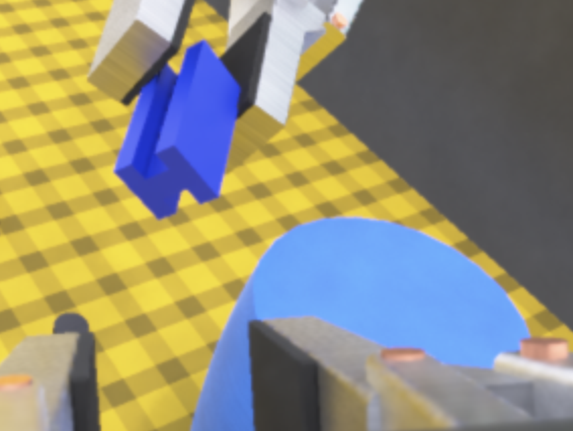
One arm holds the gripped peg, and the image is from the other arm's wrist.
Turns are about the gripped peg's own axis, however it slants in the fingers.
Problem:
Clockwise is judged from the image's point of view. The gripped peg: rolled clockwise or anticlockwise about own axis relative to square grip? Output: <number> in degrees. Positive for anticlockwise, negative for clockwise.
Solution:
-18
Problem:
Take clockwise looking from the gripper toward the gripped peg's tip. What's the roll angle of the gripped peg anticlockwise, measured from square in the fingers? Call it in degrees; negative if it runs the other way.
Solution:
18
